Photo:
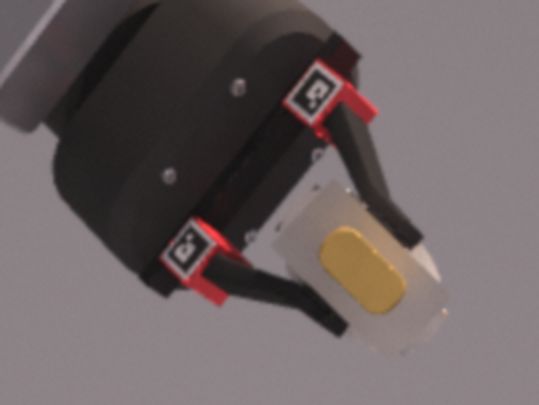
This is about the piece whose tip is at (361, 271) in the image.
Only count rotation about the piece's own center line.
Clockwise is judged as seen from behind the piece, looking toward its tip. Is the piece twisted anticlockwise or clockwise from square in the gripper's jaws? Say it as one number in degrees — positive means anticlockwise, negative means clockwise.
4.0

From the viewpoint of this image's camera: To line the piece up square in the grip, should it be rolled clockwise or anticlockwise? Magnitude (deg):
Anticlockwise, 4.0 deg

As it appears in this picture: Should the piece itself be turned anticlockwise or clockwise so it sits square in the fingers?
Anticlockwise
